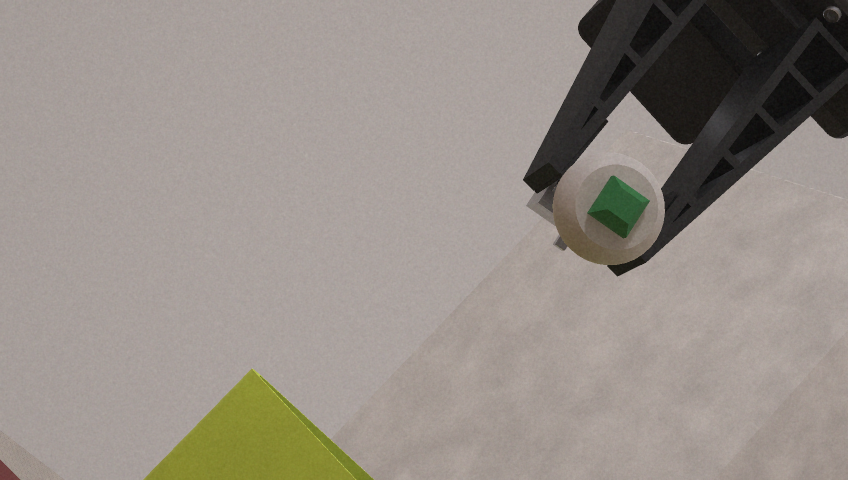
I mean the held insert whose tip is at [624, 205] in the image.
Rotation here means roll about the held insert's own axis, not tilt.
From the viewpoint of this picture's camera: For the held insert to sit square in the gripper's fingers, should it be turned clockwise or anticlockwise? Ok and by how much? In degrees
11° clockwise
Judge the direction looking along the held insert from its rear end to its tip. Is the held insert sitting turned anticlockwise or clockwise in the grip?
clockwise
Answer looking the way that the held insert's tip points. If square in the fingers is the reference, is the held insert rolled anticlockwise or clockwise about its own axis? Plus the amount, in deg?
11° clockwise
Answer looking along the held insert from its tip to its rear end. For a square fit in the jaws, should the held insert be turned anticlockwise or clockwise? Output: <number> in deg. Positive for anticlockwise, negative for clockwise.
-11
